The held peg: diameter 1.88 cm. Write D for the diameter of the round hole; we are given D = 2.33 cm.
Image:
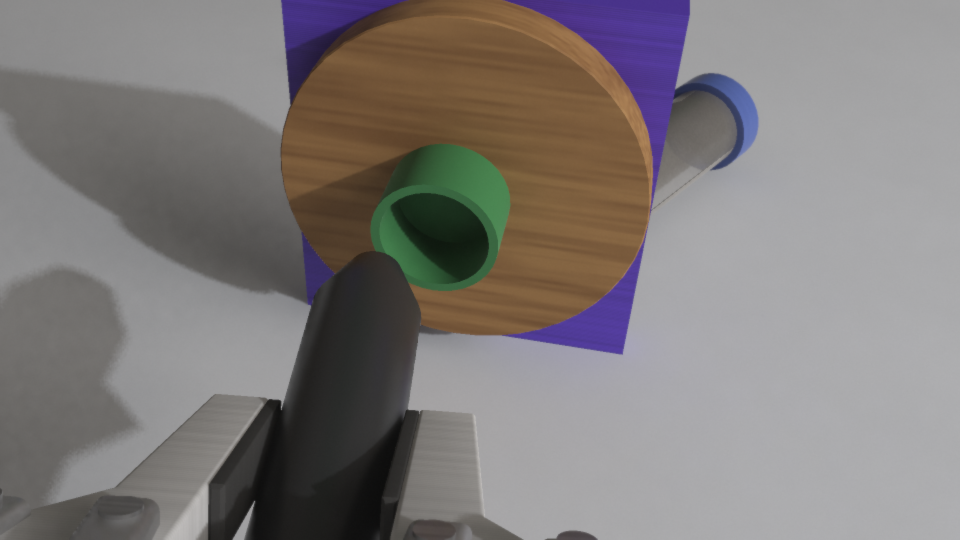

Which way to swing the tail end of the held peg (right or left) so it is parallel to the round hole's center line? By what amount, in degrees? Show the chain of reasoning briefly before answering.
Leading end at [375, 272]
50 mm back along its center line: [326, 500]
If it were straight, that would be at [280, 490]
The difference has a component of 45.9 px right
At about 7.2 px/mm, that's 45.9 / 7.2 = 6.4 mm
Its tail end leans asin(6.4 / 50) = 7° that way, so its leading end points left
Answer: left, 7°
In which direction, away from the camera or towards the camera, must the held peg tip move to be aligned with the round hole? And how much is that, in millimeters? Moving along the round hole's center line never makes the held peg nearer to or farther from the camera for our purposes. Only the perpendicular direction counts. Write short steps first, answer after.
Leading end at [375, 272], round hole at [433, 240]
Gap along the axis ≈ 24.9 mm
Pushed straight in, it lands at [408, 196]
Its miss has a component of 30.8 px towards the camera
Scale that way ≈ 3.88 px/mm
Offset = 30.8 / 3.88 = 7.9 mm
Answer: away, 7.9 mm
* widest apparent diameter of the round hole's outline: 112 px
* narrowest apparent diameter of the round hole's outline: 87 px
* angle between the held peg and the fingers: 27°
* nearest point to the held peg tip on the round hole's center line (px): [404, 317]
